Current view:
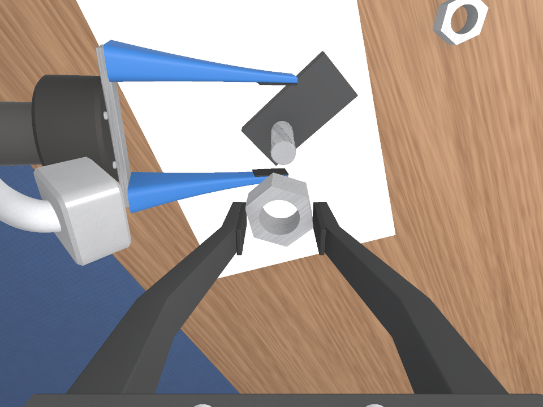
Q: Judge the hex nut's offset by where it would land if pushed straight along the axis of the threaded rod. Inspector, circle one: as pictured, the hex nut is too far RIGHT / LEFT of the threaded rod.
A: Left

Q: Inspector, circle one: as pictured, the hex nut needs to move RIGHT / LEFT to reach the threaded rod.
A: Right

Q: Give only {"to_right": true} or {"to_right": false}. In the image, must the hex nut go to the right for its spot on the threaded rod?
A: {"to_right": true}

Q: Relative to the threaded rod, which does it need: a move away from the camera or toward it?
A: away

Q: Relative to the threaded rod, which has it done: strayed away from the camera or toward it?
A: toward

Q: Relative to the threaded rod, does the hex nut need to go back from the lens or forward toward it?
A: Back from the lens, 1.6 mm.
